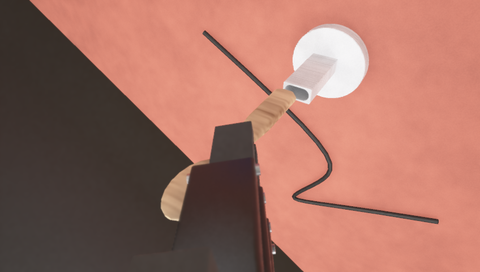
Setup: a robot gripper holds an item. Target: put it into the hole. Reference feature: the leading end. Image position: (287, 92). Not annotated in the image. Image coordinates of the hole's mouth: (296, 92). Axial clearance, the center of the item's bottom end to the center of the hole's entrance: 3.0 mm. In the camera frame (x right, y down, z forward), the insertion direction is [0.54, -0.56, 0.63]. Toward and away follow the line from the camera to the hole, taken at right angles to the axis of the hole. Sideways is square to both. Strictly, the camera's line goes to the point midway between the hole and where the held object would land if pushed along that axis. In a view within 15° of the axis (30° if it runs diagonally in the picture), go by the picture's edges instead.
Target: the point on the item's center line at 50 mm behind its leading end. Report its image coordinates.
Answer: (250, 131)

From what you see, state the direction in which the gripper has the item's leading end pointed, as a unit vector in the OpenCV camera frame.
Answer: [0.54, -0.55, 0.63]

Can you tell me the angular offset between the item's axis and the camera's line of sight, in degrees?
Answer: 39°

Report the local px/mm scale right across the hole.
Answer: 1.4

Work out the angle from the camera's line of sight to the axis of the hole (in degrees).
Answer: 38°

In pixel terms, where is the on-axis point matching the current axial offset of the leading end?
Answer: (294, 94)

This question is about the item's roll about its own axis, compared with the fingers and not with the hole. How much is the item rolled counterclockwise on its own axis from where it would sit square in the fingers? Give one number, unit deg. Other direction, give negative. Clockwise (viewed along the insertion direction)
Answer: -12

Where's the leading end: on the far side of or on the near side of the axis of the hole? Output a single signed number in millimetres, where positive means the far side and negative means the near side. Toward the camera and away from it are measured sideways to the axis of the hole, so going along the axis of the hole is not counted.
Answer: 3.0

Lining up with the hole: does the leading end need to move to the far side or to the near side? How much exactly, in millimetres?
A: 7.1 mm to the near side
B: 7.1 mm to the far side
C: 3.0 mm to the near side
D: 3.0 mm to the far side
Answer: C
